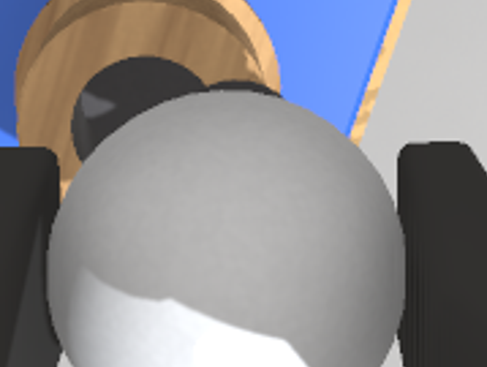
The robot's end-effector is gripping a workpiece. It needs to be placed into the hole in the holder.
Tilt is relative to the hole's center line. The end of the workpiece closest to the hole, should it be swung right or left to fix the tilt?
It should be swung left.
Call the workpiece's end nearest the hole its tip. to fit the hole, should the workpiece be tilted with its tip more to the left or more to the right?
left
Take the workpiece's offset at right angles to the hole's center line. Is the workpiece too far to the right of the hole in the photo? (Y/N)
Y
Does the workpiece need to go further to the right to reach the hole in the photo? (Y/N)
N
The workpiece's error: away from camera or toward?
Away from the camera.
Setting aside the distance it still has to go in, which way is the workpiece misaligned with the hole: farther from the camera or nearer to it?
Farther
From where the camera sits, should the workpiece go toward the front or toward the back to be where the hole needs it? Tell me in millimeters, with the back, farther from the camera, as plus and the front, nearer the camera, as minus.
-1.3 mm
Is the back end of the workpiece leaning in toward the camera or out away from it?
away
